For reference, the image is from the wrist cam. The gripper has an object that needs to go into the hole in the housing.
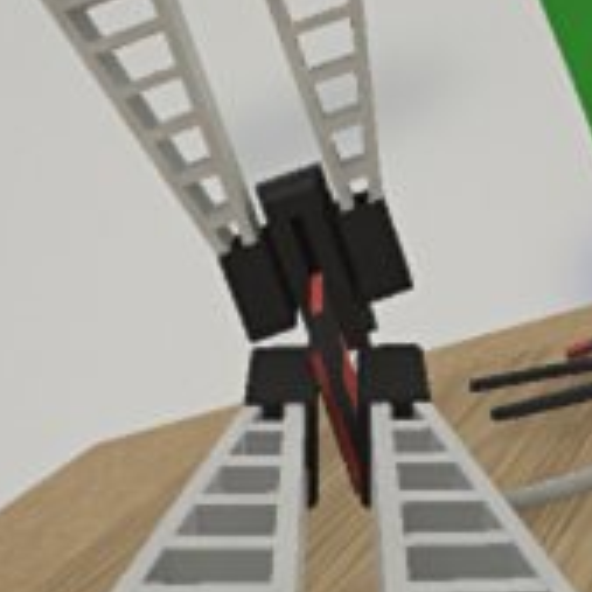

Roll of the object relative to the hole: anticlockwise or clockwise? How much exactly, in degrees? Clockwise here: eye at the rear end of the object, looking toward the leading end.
clockwise, 2.2°
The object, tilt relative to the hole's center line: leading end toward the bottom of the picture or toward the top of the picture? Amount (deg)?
up, 8.1°
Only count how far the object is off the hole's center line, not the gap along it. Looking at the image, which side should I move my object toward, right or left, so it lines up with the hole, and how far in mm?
Left, 3.9 mm
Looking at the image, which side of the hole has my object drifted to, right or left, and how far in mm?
Right, 3.9 mm
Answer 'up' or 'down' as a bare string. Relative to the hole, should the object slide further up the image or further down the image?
up
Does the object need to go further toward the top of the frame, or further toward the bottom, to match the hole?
Further toward the top
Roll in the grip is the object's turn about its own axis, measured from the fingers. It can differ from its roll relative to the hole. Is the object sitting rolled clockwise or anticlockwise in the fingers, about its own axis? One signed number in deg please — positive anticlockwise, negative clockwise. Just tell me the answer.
16.1
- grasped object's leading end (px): (337, 338)
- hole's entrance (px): (316, 276)
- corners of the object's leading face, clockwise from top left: (309, 276), (322, 272), (363, 397), (351, 400)
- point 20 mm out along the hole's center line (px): (314, 301)
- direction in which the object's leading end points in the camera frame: [0.00, -0.43, 0.90]
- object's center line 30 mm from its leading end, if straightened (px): (338, 393)
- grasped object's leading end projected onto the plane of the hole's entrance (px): (336, 302)
